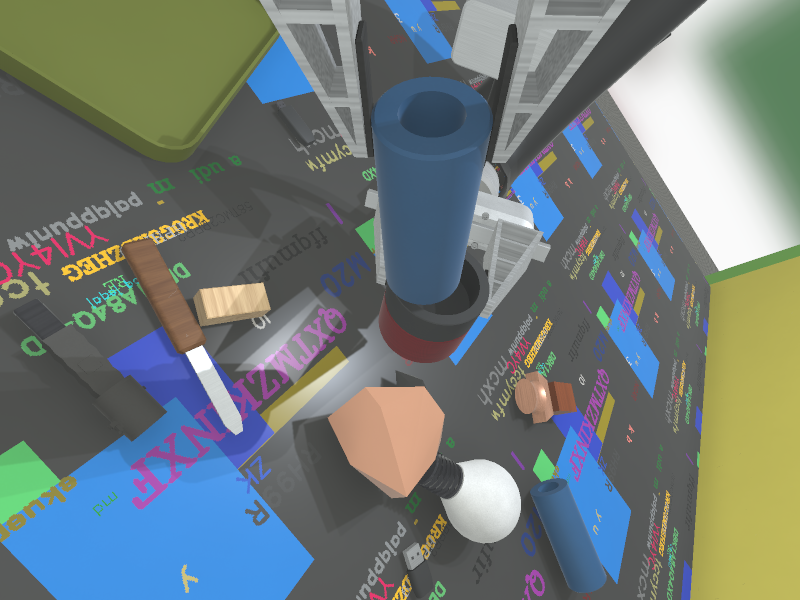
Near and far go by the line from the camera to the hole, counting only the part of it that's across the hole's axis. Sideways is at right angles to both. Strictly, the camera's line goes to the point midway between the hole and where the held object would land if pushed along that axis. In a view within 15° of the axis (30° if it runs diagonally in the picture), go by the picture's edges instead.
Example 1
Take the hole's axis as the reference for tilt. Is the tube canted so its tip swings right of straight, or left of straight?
Right

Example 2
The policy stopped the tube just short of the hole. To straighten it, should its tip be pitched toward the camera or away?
Its tip should be pitched toward the camera.

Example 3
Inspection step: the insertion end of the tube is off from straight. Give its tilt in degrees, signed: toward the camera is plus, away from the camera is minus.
-7°

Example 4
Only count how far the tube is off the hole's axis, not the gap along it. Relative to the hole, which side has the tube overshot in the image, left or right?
Left

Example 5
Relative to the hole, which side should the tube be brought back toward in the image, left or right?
Right
